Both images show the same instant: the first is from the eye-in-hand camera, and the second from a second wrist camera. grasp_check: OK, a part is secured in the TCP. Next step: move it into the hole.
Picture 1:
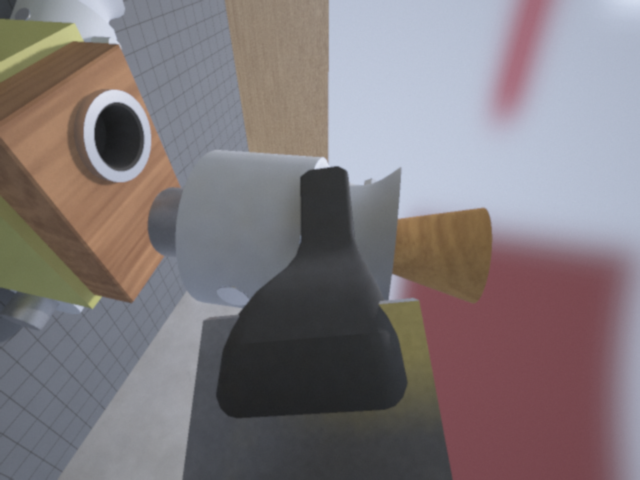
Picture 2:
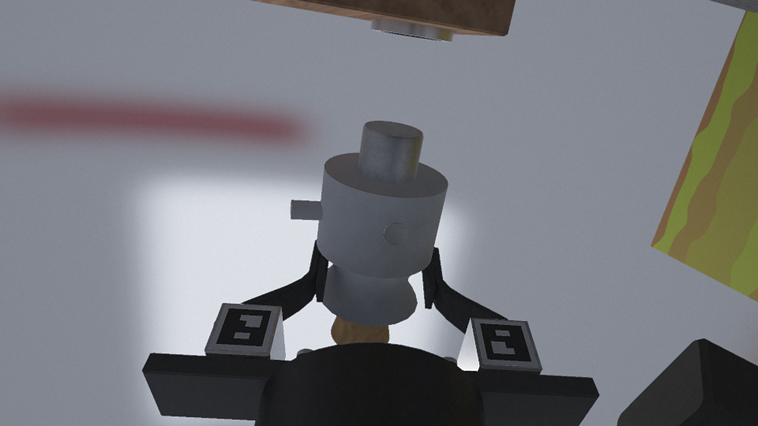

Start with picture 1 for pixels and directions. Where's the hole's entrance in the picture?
[121, 137]

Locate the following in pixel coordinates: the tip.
[168, 221]

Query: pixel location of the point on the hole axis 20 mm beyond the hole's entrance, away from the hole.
[174, 144]

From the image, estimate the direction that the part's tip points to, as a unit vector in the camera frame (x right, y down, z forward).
[-0.98, -0.11, 0.17]

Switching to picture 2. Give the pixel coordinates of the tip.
[393, 128]

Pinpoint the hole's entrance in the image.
[411, 36]

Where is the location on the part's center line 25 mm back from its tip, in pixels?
[382, 198]

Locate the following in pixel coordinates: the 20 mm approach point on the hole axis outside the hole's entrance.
[402, 92]

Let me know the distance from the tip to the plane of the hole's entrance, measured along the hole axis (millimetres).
29.0

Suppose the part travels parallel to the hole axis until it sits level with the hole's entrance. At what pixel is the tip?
[409, 33]

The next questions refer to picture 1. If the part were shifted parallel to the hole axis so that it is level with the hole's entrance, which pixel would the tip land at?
[84, 207]

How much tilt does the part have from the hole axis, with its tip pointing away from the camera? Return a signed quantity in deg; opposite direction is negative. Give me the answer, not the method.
-2

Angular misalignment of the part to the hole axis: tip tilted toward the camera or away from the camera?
toward

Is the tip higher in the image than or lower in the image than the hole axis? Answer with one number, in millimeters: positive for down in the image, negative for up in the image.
+23.5

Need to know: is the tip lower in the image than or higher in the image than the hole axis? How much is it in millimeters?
23.5 mm lower

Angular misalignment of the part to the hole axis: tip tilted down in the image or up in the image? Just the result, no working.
down

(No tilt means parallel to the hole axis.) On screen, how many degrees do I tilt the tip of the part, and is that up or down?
3°, up

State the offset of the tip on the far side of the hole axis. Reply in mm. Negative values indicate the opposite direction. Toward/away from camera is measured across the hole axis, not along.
-12.4

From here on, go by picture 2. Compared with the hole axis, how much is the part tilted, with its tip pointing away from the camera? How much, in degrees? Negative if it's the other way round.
-4

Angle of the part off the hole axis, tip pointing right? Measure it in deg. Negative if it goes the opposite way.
0

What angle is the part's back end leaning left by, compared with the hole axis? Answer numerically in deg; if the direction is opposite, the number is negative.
0
